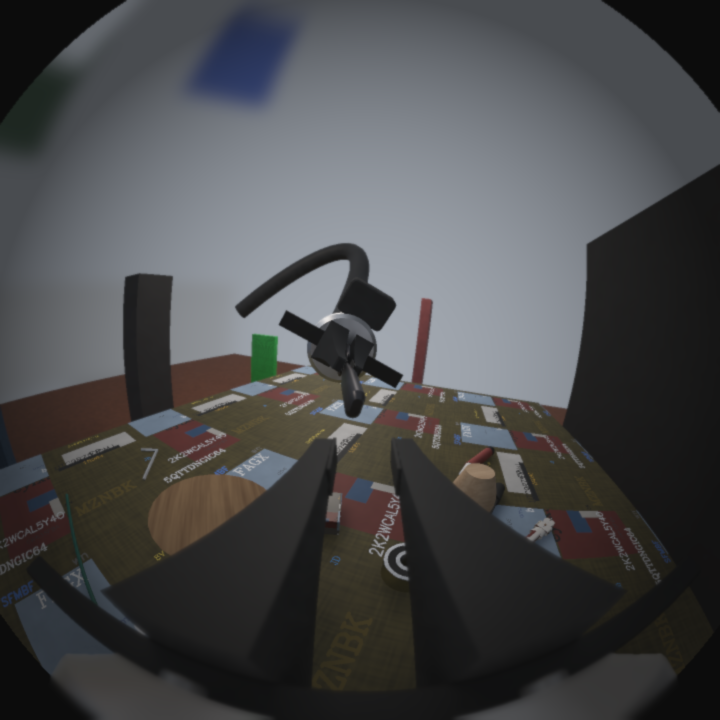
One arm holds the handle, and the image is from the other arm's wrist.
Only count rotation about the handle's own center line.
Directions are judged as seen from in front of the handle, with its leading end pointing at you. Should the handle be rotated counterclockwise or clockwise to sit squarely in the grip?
Clockwise
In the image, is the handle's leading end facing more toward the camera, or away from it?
Toward
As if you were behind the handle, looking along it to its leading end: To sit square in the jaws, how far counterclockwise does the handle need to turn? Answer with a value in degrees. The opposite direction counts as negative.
11
